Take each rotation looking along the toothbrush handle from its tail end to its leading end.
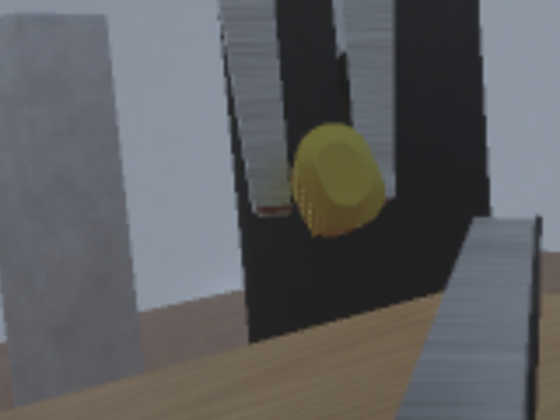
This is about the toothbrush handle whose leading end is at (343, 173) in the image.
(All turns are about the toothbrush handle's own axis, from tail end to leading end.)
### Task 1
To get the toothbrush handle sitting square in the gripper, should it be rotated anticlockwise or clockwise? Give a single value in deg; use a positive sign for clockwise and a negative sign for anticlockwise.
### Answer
-19.2
